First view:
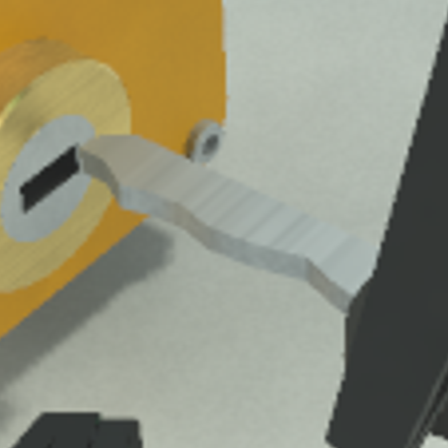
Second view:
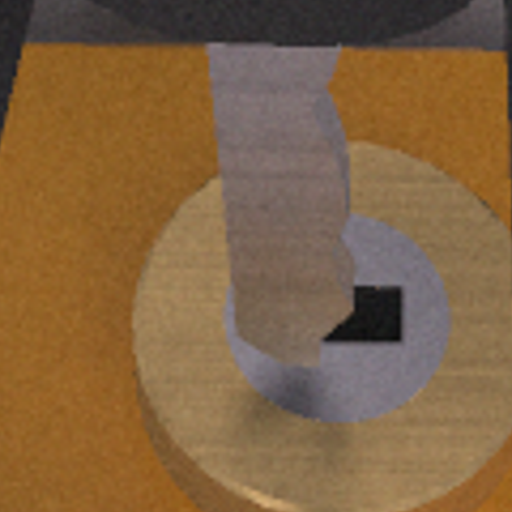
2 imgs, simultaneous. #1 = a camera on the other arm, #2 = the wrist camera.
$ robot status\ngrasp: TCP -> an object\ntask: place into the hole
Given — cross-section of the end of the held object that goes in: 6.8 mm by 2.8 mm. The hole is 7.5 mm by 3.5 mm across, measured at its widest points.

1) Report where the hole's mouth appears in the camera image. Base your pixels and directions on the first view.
(49, 178)
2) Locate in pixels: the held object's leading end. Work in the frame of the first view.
(87, 153)
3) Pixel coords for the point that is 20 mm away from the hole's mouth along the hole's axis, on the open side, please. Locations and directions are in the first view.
(219, 270)
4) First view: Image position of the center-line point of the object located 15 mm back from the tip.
(221, 216)
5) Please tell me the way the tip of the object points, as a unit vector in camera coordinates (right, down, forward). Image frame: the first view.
[-0.84, -0.36, 0.40]
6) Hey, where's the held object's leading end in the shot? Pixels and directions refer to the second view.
(302, 341)
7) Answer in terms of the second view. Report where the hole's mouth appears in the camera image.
(337, 314)
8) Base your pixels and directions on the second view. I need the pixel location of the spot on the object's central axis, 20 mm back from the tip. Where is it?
(289, 143)
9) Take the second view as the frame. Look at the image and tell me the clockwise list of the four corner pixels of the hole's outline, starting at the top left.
(271, 285), (402, 287), (404, 344), (270, 342)
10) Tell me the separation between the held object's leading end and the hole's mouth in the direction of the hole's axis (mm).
3.2
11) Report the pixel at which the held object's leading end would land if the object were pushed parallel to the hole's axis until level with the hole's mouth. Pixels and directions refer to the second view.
(302, 370)
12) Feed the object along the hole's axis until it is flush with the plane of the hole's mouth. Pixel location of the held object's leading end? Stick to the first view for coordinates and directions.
(61, 139)
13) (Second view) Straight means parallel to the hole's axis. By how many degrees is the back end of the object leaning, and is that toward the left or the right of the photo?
2.6°, toward the left.
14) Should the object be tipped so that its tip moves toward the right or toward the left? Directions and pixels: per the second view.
Its tip should move toward the left.
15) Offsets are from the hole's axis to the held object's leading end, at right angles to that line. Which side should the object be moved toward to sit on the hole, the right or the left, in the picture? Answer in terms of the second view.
right
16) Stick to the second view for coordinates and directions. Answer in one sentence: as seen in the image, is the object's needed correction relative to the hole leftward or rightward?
Its needed correction is rightward.
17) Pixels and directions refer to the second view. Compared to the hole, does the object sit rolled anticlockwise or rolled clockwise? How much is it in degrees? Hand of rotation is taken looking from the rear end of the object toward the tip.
2.1° clockwise
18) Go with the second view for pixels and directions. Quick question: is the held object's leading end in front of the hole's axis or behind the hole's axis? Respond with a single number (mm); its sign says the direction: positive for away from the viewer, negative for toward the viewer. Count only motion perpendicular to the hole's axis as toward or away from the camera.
-3.4
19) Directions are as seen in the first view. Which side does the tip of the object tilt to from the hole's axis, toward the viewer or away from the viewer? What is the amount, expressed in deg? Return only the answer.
1.3° toward
